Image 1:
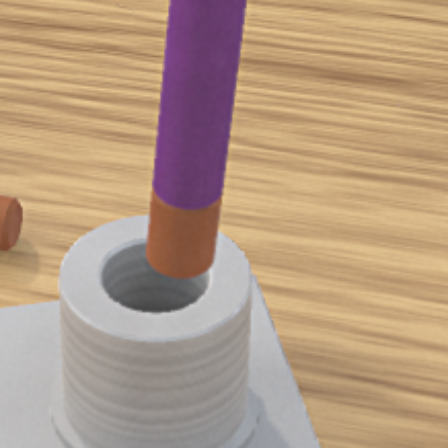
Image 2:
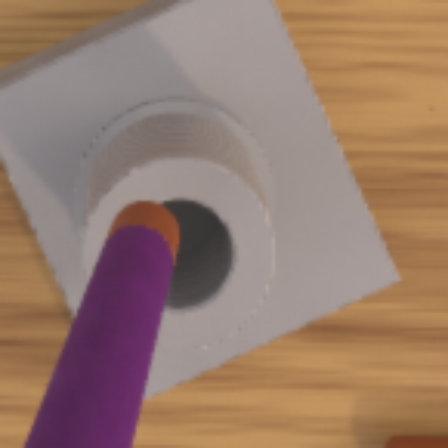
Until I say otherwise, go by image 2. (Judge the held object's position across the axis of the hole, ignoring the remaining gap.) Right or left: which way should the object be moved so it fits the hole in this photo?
right
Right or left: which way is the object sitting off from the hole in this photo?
left
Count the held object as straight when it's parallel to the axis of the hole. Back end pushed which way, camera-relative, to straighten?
Away from the camera.
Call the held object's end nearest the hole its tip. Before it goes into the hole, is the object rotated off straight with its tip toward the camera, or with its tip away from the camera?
It's rotated with its tip away from the camera.
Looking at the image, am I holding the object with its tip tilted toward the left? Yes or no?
No
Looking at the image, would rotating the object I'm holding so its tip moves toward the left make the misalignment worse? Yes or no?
No
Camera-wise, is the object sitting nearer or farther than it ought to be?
nearer
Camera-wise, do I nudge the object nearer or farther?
farther
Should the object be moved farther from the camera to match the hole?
Yes
